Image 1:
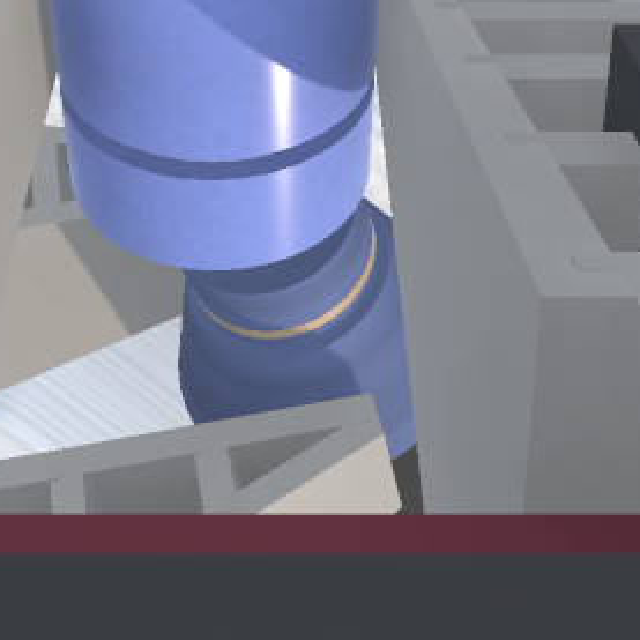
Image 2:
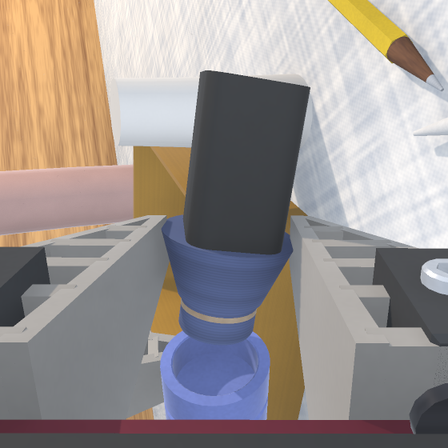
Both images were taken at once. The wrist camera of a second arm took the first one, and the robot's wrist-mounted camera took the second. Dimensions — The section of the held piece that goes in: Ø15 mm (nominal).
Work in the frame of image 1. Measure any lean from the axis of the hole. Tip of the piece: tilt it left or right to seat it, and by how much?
Right by 14°
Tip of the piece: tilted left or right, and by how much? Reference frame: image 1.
Left by 14°
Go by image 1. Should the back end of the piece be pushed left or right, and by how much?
Left, 14°
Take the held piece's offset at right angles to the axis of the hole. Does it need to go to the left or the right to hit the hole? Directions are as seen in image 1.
left
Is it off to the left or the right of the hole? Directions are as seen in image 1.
right
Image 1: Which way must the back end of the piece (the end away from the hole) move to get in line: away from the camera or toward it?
Toward it
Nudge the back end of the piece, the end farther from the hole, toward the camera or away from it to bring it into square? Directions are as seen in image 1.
Toward the camera
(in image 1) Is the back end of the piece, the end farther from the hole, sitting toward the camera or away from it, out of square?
Away from it
